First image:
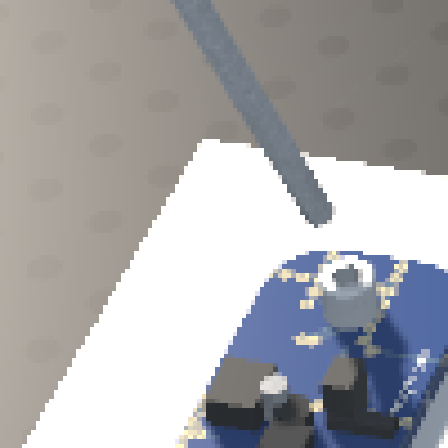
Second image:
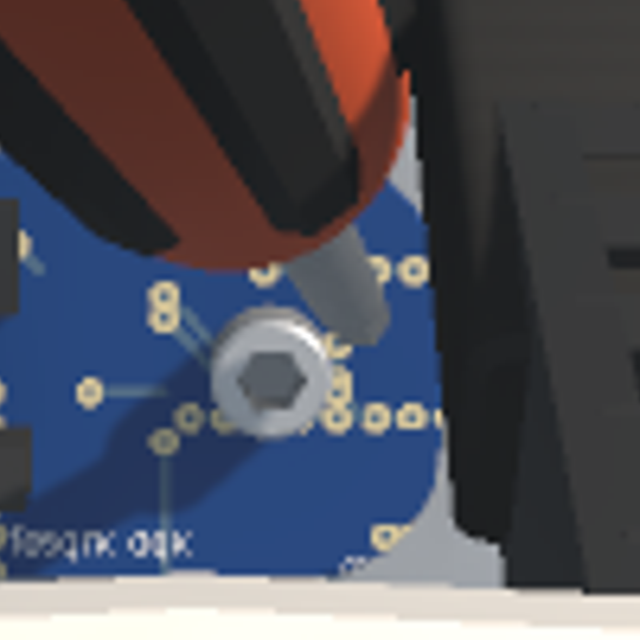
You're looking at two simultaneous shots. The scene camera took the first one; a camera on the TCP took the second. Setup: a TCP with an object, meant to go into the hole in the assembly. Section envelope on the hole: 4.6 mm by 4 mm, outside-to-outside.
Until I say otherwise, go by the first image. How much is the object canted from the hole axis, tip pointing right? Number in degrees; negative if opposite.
+18
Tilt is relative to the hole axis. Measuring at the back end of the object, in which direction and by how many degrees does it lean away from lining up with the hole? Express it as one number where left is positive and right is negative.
+18°
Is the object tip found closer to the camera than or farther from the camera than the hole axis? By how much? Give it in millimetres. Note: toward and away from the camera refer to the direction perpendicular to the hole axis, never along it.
6.9 mm farther
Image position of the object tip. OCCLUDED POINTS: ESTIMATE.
(322,217)
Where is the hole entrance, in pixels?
(346,275)
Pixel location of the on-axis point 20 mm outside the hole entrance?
(331,159)
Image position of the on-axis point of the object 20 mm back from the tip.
(259,113)
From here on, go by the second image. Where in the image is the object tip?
(358,317)
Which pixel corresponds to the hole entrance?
(271,380)
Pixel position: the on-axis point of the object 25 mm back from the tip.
(326,261)
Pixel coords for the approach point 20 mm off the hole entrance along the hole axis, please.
(281,449)
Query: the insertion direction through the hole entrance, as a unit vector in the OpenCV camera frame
[0.00, -0.13, 0.99]
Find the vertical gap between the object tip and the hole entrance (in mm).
4.7
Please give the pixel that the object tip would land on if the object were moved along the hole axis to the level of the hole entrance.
(354,304)
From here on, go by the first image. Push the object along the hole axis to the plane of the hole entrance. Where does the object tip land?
(325,244)
